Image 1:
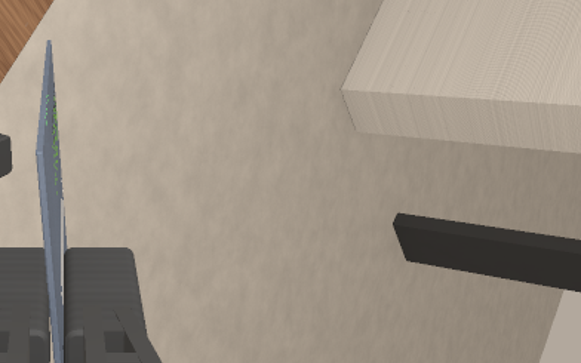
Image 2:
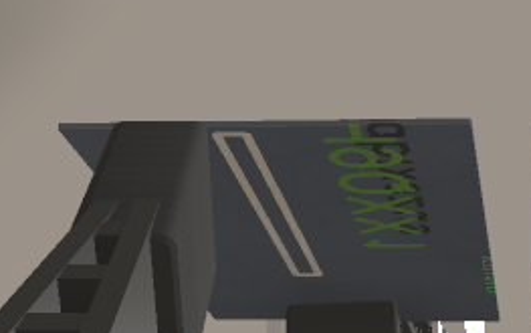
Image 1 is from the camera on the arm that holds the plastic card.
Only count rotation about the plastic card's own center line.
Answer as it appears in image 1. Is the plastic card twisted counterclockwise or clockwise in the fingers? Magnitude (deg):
Counterclockwise, 4°
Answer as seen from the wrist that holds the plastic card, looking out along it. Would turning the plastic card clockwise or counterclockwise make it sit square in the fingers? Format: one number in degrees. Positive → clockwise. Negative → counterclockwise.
4
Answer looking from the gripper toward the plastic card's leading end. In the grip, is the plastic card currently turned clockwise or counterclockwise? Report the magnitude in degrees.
Counterclockwise, 4°
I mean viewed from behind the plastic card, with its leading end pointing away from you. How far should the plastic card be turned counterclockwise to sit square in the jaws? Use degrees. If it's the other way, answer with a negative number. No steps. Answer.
-4
